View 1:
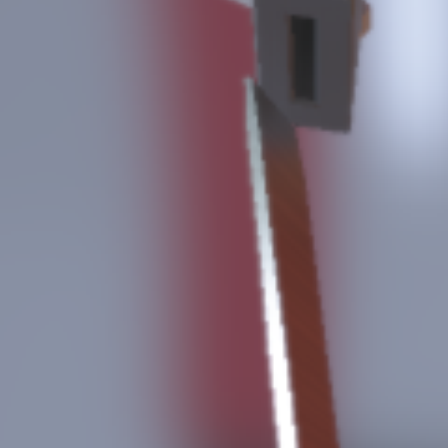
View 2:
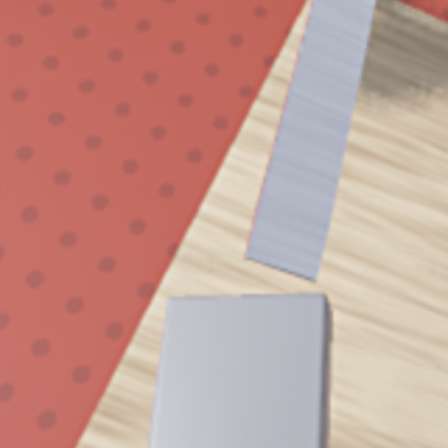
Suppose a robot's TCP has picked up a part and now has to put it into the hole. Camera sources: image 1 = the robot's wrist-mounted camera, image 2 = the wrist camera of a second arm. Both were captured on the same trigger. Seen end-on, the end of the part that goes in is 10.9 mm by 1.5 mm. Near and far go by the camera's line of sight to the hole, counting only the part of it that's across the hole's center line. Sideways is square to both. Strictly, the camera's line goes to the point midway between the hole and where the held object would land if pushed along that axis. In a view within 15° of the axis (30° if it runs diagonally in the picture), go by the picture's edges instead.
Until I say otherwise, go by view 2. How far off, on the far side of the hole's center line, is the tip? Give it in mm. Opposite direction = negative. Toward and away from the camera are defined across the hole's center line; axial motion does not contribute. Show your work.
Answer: View 2: tip at [280, 269], hole at [254, 304]
View 1: tip at [271, 104], hole at [303, 62]
Let g be the gap along the axis, d the offset away from view 2's camera, and s the offset to the right in view 2
s ≈ 3.3 mm
In view 2 it looks 4.7 mm out along the axis: 0.97 g - 0.24 d = 4.7
In view 1 it looks -3.1 mm across the axis (right is positive): 0.96 d + 0.28 s = -3.1
Solving: g = 3.8 mm, d = -4.2 mm
Answer: -4.2

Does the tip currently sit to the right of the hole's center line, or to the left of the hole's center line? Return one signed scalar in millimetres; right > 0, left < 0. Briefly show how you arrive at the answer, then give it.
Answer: Tip at [280, 269], hole at [254, 304]
Gap along the axis ≈ 3.8 mm
Pushed straight in, it lands at [279, 297]
Its miss has a component of 24.5 px right
Scale that way ≈ 7.52 px/mm
Offset = 24.5 / 7.52 = 3.3 mm
Answer: 3.3

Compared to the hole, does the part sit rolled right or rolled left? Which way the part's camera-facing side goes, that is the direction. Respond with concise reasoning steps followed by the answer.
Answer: Across its tip, its midline runs from [244, 257] to [315, 281]
Matched to the hole, that would run from [242, 265] to [318, 273]
So it's rolled about 28° right
Answer: right

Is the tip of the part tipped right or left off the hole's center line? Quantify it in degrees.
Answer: left, 9°

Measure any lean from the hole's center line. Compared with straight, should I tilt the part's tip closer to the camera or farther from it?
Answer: Farther from the camera.

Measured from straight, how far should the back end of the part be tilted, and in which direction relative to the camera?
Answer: 9°, toward the camera
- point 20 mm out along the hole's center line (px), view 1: [287, 182]
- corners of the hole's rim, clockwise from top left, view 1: [291, 17], [314, 22], [315, 104], [293, 100]
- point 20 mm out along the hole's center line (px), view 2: [264, 170]
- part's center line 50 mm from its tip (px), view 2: [341, 11]
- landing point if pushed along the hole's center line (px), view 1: [274, 83]

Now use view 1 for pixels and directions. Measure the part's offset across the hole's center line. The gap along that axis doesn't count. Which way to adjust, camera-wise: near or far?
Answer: Near.
